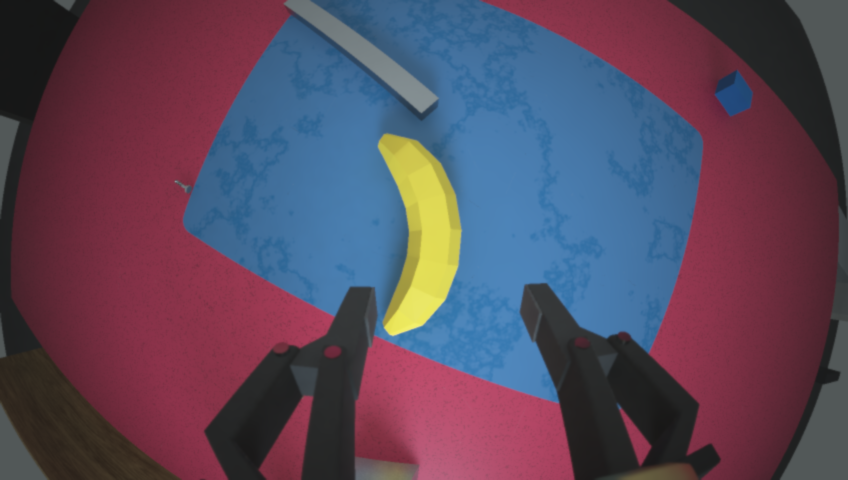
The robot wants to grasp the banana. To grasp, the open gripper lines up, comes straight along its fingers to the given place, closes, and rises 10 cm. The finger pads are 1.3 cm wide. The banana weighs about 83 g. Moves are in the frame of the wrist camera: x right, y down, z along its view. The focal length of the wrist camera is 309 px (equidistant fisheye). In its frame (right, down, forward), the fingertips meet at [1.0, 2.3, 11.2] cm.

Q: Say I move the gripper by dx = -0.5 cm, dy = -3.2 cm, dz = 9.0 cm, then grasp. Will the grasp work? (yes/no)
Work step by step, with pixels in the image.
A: Open fingertips: [389, 226] and [472, 225]
Their height above the table: 1.4 cm
Way in: clear.
The fingers overlap it by 2.0 cm from their tips.
Width at the pads: 3.3 cm
Once gripped, the pads press on it head-on.
Weight: about 83 g
Center of mass: [422, 231]
The pads can hold that.
Answer: yes

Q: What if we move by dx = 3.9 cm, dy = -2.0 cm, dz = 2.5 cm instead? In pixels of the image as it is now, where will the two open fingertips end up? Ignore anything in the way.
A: [472, 245] and [581, 243]

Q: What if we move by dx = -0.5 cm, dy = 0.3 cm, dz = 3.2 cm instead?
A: [377, 293] and [491, 291]

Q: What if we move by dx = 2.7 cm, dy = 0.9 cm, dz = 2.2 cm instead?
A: [444, 311] and [559, 305]

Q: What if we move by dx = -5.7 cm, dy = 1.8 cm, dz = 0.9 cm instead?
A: [257, 330] and [374, 337]

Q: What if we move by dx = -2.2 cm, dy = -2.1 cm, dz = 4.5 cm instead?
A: [347, 242] and [453, 241]

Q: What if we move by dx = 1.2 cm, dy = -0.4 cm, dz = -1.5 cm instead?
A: [405, 300] and [566, 294]

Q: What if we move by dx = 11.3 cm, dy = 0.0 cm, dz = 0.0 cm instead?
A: [639, 291] and [709, 282]
